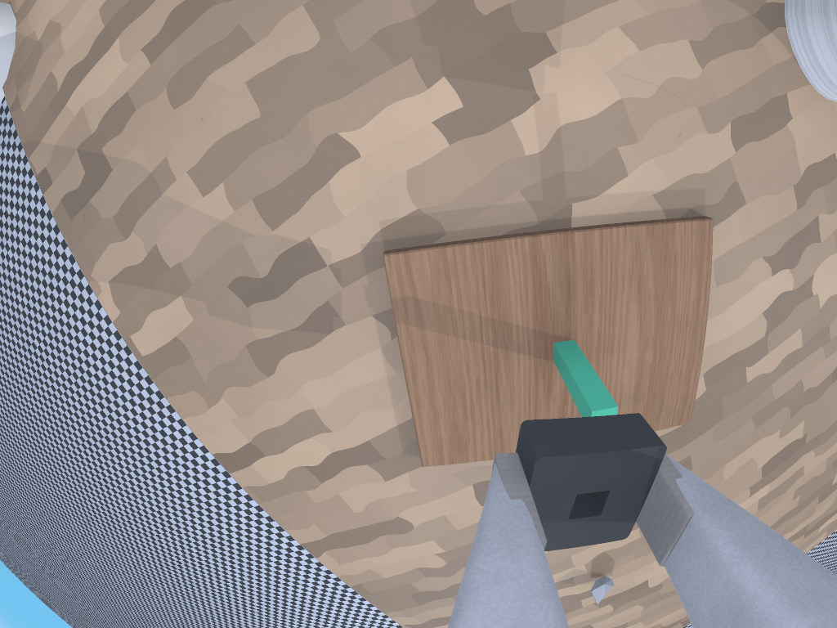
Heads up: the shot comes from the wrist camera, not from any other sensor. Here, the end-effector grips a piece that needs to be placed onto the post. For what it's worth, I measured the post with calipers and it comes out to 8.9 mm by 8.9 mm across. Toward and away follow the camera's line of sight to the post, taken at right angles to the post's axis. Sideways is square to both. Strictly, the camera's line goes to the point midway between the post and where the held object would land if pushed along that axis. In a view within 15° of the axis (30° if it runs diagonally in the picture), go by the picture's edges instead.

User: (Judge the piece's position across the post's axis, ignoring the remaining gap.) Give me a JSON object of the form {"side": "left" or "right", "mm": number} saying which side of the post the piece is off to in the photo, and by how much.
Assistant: {"side": "left", "mm": 14.5}
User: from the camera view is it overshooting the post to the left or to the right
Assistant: to the left
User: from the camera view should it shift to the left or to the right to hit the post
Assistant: to the right
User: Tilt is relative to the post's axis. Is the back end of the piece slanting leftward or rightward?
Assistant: It slants rightward.
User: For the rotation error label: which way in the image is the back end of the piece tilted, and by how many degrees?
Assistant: Right, 3°
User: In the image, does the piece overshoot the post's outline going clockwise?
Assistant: Yes.
